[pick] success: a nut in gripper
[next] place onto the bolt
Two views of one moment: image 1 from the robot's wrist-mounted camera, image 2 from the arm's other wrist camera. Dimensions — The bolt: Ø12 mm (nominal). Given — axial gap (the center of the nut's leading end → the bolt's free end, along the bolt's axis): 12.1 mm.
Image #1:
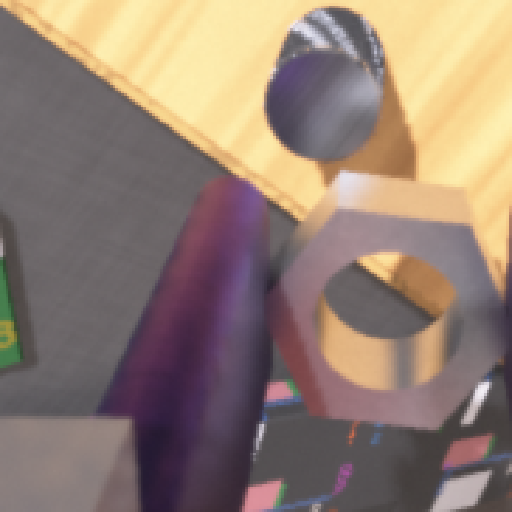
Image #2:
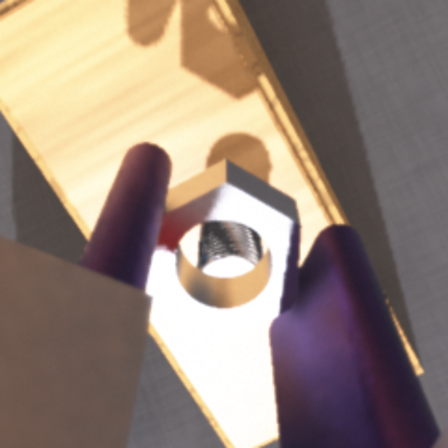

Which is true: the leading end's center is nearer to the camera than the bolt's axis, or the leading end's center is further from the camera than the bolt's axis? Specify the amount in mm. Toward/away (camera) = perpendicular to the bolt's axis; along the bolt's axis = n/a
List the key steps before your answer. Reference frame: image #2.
Image #2: leading end at (224, 234), bolt at (230, 289)
Image #1: leading end at (388, 277), bolt at (322, 106)
Let g be the gap along the axis, d the offset away from image #2's camera, and s the offset to the right in image #2
s ≈ -0.9 mm
In image #2 it looks -7.6 mm out along the axis: 0.44 g + 0.9 d + 0.01 s = -7.6
In image #1 it looks 13.8 mm out along the axis: 0.26 g - 0.78 d + 0.58 s = 13.8
Solving: g = 12.1 mm, d = -14.3 mm
Final answer: nearer, 14.3 mm
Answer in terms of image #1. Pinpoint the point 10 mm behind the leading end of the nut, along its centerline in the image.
(388, 322)
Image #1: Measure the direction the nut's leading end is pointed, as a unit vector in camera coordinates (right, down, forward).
[-0.01, -0.37, 0.93]
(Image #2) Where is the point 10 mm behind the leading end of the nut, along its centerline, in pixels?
(223, 264)
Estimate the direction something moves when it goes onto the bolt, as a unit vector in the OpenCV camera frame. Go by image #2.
[-0.01, -0.37, 0.93]
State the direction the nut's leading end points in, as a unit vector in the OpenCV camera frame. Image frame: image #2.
[0.00, -0.38, 0.93]
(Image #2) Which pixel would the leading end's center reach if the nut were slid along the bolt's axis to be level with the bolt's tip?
(224, 205)
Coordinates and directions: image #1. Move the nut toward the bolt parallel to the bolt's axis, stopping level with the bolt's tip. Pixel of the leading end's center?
(389, 230)
